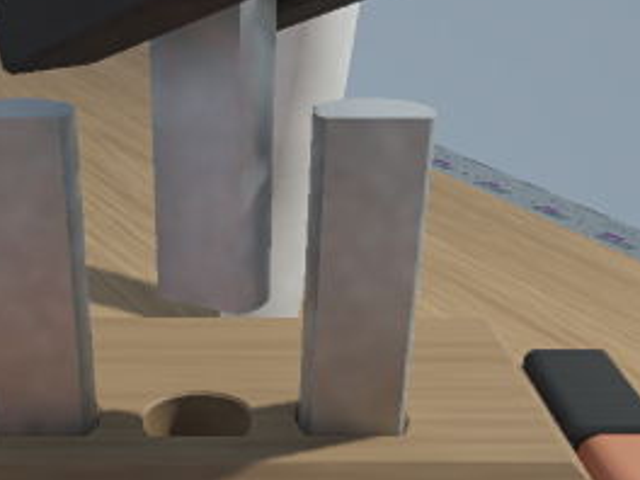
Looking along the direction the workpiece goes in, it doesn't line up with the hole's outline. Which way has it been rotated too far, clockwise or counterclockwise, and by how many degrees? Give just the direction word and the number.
clockwise 31
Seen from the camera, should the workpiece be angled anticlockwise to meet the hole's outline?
Yes
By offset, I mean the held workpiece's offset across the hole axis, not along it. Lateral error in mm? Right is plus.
1.4 mm
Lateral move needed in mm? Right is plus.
-1.4 mm
